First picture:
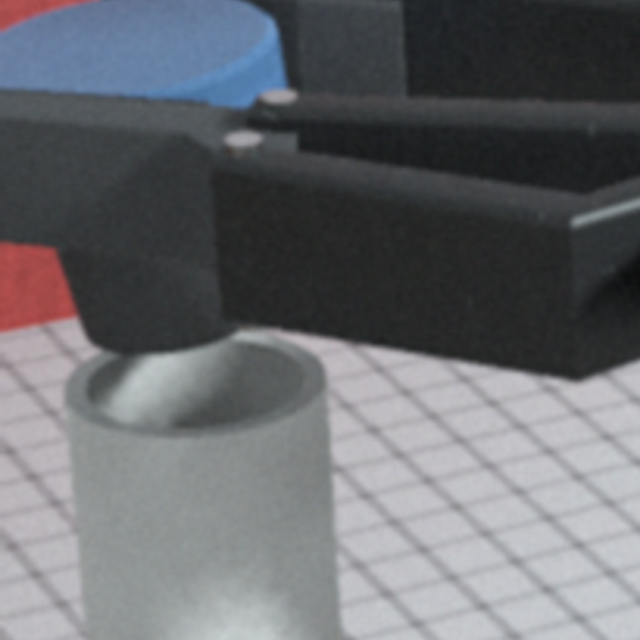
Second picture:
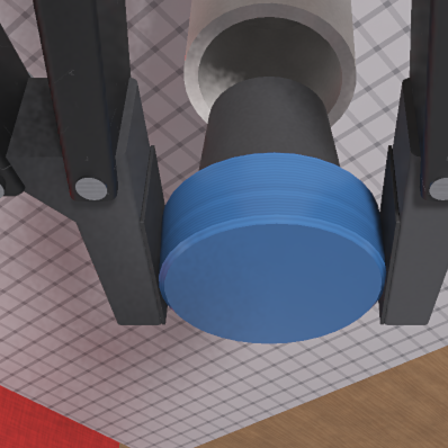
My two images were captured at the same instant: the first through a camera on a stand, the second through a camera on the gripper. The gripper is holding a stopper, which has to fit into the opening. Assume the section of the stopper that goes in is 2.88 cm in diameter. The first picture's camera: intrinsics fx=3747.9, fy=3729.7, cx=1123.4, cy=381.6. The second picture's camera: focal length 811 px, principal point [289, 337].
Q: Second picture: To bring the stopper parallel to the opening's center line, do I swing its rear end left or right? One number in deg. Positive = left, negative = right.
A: +2
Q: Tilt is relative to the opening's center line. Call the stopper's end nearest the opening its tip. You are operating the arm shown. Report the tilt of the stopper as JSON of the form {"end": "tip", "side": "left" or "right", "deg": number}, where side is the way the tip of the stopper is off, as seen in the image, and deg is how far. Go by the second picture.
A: {"end": "tip", "side": "left", "deg": 2}
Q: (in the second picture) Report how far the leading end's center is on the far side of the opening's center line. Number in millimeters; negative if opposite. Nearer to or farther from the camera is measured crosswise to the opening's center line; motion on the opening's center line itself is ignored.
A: +3
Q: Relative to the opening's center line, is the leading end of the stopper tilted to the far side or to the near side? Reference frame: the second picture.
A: near side
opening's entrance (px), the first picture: [196, 382]
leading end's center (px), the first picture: [172, 317]
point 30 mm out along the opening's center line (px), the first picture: [181, 181]
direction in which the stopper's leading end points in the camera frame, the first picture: [0.05, 0.89, 0.45]
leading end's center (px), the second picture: [268, 122]
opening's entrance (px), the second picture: [270, 81]
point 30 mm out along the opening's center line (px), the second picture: [268, 185]
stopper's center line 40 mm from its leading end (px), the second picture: [273, 288]
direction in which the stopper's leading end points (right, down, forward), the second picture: [-0.03, -0.87, 0.50]
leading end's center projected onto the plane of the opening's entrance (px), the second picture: [269, 92]
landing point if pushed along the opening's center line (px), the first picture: [177, 380]
